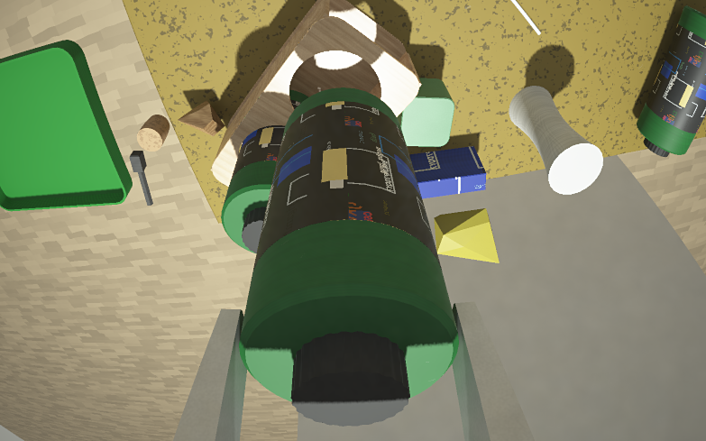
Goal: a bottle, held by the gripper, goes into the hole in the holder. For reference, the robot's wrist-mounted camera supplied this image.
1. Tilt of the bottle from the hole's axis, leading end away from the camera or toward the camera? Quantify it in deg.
Away, 5 degrees

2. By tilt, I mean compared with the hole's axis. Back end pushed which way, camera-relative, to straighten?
Away from the camera.

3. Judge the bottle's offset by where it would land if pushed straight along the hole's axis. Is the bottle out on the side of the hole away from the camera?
No

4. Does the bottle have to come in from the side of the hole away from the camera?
No
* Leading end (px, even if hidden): (342, 142)
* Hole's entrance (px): (335, 94)
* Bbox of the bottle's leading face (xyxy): [287, 90, 397, 188]
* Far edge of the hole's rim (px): (336, 133)
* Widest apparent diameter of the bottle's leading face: 111 px
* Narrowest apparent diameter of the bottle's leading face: 98 px
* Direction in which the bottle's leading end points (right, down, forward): [-0.02, -0.52, 0.86]
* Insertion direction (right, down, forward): [-0.02, -0.59, 0.81]
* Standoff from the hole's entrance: 76 mm
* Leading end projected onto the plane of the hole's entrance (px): (340, 80)
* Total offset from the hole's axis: 11 mm
